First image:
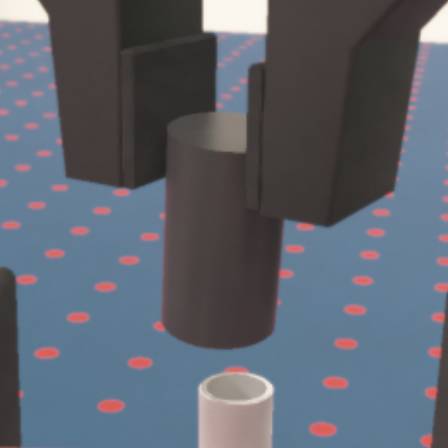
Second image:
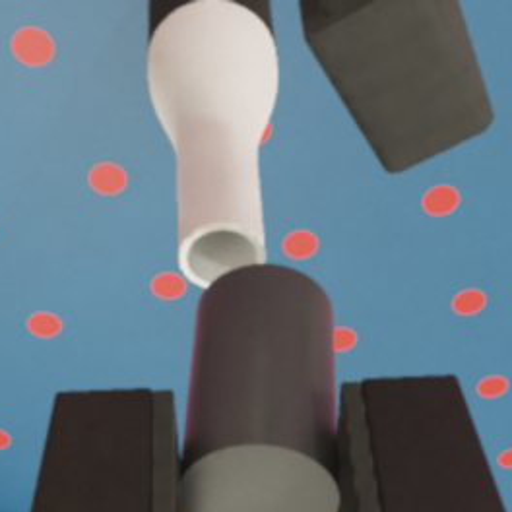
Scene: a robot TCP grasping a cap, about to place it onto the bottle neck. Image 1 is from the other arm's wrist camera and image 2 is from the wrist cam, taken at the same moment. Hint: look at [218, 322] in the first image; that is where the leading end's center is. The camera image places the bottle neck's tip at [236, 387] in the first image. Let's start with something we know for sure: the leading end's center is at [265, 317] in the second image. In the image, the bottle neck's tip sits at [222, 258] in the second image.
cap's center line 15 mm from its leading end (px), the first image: [224, 222]
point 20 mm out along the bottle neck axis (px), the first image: [239, 248]
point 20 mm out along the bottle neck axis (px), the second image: [228, 382]
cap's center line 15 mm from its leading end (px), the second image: [261, 409]
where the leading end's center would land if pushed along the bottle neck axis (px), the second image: [261, 273]
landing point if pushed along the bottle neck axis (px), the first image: [217, 372]
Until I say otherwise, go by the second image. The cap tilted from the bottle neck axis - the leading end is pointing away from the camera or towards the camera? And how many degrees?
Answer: 4° away
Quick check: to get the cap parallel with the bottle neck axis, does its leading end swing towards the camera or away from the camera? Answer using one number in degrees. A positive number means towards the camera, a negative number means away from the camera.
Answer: 4
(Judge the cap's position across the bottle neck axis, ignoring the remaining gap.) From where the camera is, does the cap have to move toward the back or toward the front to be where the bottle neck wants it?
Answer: front
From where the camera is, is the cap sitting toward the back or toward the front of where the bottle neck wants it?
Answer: back
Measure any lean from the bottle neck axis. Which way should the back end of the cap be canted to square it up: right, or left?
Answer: It should be canted right.
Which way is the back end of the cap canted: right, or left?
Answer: It's canted left.
